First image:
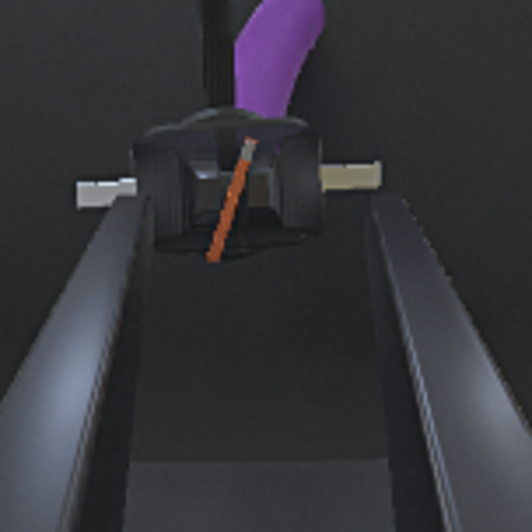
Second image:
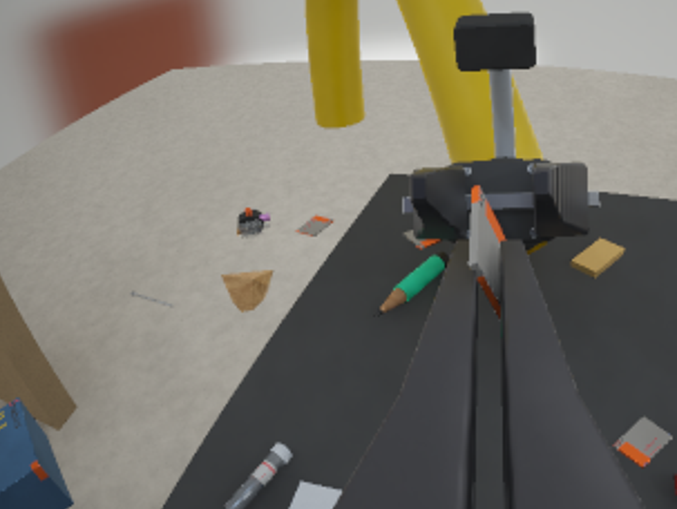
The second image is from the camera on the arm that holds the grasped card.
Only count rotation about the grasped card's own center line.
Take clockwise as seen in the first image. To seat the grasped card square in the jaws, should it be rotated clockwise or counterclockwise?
counterclockwise
